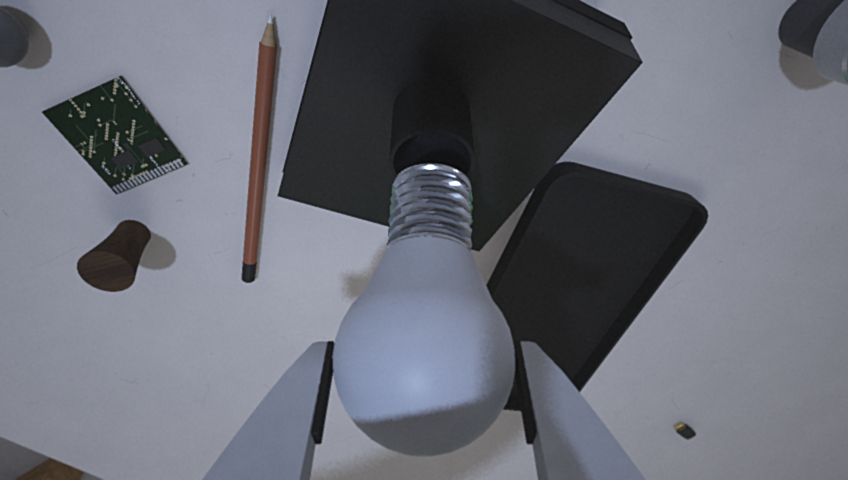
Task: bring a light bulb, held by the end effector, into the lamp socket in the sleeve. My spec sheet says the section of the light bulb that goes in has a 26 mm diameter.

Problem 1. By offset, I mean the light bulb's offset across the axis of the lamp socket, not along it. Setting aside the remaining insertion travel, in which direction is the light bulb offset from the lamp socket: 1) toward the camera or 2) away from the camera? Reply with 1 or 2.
1

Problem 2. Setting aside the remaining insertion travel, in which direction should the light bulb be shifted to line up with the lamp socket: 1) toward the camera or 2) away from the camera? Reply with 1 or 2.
2

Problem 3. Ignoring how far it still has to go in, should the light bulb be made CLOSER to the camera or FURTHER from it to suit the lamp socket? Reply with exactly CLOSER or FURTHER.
FURTHER

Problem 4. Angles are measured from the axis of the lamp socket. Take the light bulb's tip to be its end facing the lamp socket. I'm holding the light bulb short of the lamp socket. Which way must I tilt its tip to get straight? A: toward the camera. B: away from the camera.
B

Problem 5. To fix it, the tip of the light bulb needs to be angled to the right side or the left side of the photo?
It needs to be angled to the left side.
